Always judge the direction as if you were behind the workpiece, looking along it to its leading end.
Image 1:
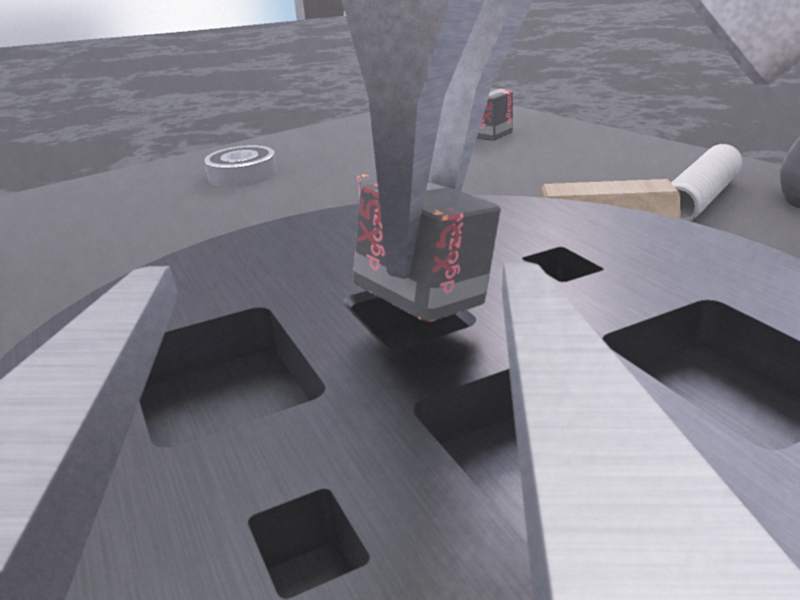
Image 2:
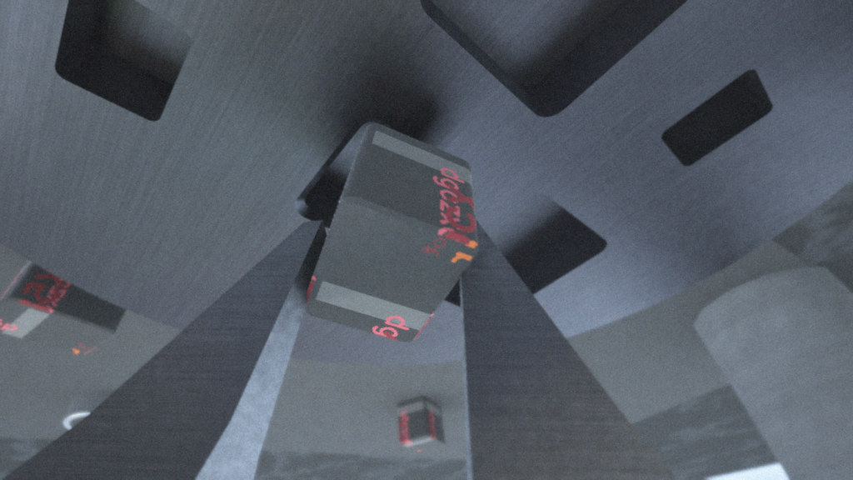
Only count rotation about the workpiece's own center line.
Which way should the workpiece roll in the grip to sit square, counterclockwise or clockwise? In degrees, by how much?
counterclockwise, 26.3 degrees
